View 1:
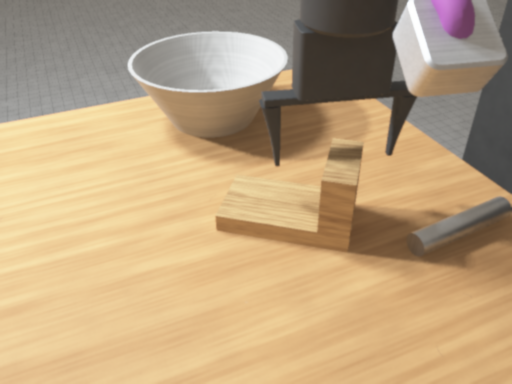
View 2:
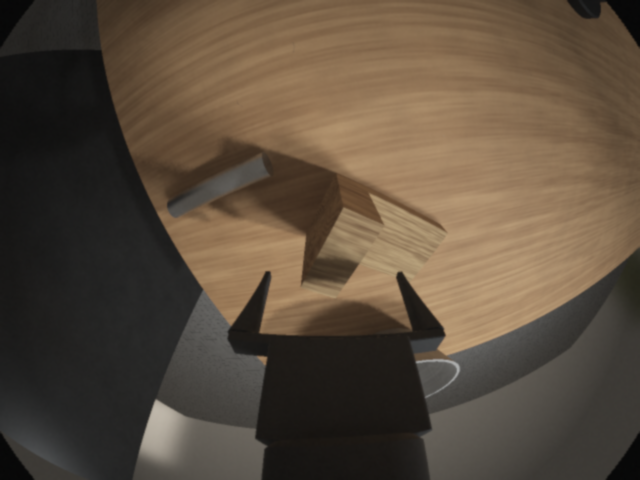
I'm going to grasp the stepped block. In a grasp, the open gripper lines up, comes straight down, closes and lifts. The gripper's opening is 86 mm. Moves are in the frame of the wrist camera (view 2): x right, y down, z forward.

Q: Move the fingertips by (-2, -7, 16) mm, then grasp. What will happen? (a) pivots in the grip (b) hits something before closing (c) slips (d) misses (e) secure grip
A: c

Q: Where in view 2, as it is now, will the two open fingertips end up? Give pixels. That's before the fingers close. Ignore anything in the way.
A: (272, 262) and (387, 262)

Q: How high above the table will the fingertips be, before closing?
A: 30 mm

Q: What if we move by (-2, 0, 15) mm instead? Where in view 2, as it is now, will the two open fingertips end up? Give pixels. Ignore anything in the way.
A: (272, 271) and (387, 271)

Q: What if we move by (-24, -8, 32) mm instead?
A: (250, 259) and (355, 260)
